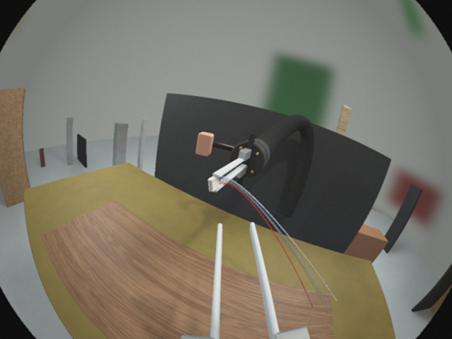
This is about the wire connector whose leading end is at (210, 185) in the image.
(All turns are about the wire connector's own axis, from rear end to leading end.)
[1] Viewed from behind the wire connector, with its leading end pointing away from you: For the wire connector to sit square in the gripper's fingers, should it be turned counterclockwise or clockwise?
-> Counterclockwise
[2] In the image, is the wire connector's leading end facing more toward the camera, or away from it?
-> Toward
